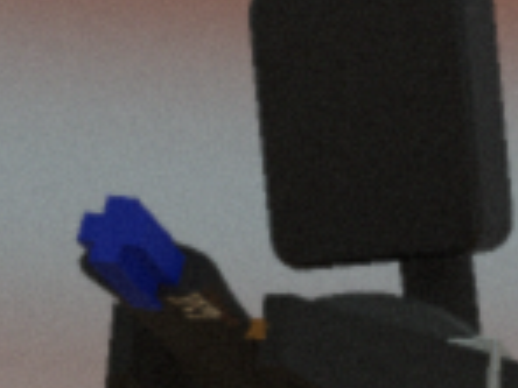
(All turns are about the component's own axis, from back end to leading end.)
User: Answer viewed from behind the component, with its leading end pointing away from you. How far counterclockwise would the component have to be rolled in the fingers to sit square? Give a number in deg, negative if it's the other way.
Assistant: -10.0
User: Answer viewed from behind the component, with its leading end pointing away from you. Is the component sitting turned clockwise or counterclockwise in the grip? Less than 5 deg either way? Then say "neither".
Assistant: counterclockwise
